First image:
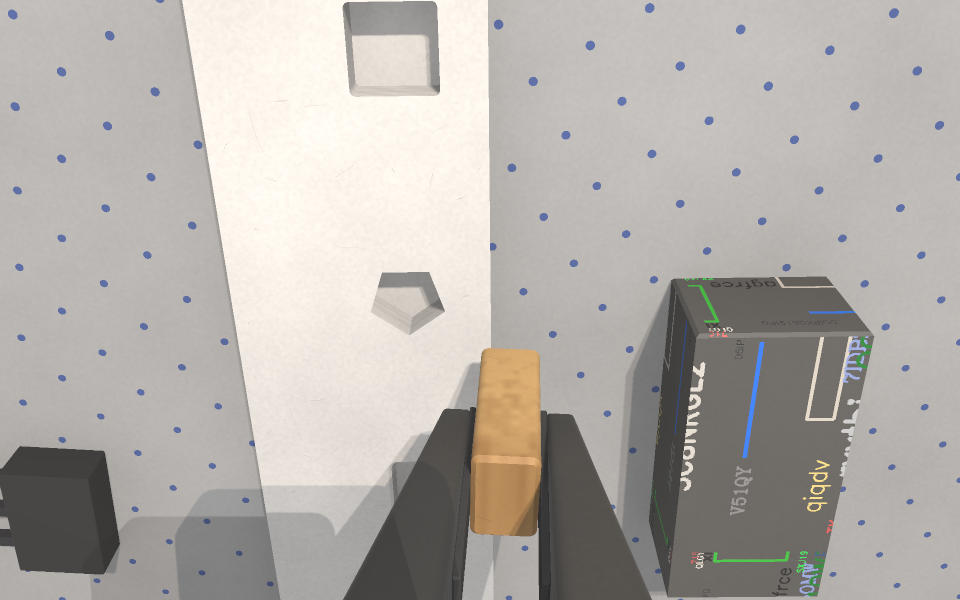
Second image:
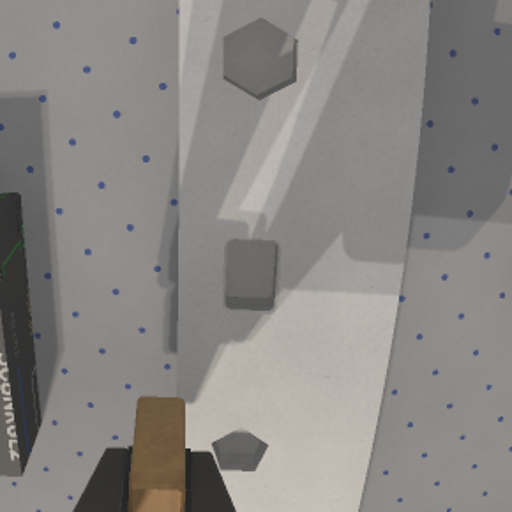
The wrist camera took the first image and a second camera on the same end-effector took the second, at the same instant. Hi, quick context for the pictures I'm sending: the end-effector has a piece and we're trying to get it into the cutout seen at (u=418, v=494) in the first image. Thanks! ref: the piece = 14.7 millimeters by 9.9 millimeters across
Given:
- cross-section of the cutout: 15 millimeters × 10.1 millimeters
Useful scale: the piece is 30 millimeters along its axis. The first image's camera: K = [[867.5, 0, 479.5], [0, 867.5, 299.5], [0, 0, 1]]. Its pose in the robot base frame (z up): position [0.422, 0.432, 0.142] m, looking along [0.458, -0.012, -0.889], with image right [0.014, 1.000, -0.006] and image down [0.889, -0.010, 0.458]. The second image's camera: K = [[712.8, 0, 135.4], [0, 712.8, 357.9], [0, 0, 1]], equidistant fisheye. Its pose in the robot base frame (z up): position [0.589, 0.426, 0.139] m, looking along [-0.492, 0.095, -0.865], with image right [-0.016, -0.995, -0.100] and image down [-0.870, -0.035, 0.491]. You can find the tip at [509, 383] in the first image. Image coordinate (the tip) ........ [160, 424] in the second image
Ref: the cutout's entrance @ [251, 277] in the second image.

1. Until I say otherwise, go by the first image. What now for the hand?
Tilt the piece's rear end 3 degrees right, pivoting on its tip. Shift the piece 15.8 mm left and 31.8 mm farther from the camera. Then guide it straight in.
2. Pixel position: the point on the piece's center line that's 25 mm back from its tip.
[505, 478]
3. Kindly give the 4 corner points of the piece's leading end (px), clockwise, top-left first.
[486, 349], [535, 351], [531, 415], [484, 413]
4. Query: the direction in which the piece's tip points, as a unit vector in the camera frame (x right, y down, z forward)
[0.05, -0.48, 0.88]
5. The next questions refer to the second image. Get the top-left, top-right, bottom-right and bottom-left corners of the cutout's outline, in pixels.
[227, 241], [279, 243], [274, 312], [224, 310]
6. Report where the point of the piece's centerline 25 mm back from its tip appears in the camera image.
[156, 500]
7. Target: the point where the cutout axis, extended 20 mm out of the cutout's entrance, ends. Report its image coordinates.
[256, 322]
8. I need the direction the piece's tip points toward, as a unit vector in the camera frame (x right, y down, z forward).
[0.05, -0.48, 0.88]
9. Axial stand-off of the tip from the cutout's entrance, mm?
7.8 mm
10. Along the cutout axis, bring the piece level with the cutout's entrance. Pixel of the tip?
[162, 404]
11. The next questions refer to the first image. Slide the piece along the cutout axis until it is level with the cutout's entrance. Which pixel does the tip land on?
[508, 359]
